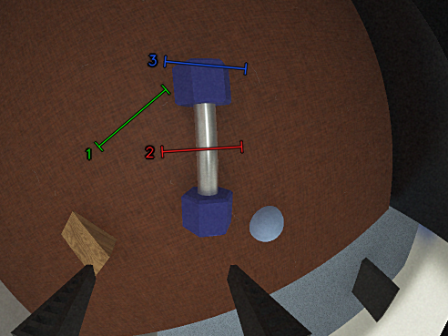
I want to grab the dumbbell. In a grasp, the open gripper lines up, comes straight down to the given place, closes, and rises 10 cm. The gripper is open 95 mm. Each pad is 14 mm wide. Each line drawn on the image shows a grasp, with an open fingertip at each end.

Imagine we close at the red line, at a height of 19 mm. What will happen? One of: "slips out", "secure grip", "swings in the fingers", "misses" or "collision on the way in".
secure grip
